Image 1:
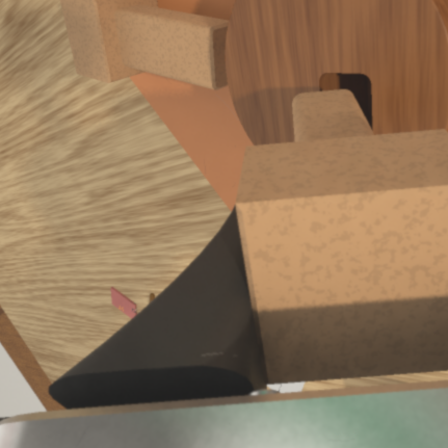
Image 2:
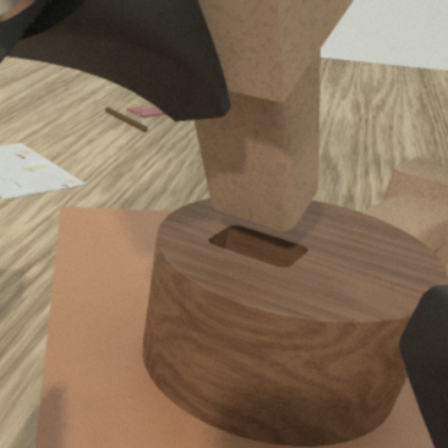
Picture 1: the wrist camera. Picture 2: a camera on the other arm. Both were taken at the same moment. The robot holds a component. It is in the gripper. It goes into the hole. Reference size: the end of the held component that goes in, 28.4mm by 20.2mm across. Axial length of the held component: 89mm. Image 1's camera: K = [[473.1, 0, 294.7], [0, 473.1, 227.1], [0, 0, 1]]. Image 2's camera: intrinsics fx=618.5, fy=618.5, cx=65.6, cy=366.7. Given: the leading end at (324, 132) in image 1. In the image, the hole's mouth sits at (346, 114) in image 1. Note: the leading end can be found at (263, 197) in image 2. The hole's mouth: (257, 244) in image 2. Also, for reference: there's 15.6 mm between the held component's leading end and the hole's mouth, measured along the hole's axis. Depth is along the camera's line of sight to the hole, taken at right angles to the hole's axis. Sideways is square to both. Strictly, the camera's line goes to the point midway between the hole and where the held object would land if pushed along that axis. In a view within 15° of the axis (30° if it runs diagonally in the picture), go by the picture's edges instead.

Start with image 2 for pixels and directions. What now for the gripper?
Swing the component's back end 11 deg right and 32 deg away from the camera, pivoting on its leading end. Move the component 2 mm right and 1 mm toward the camera. Then slide it straight in.
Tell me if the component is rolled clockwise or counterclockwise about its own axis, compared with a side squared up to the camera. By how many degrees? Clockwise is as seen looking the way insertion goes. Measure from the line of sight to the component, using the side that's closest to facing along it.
33 deg clockwise
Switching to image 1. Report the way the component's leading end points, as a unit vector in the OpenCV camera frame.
[-0.03, -0.49, 0.87]
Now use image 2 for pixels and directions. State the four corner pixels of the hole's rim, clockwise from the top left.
(204, 241), (233, 223), (311, 248), (285, 269)
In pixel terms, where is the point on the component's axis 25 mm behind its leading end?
(258, 140)
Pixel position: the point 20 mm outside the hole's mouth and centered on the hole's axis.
(271, 185)
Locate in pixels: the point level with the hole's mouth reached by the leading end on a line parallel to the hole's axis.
(253, 243)
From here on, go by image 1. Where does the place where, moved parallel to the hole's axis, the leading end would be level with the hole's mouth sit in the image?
(346, 118)
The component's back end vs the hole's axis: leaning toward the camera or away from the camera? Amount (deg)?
30 deg toward
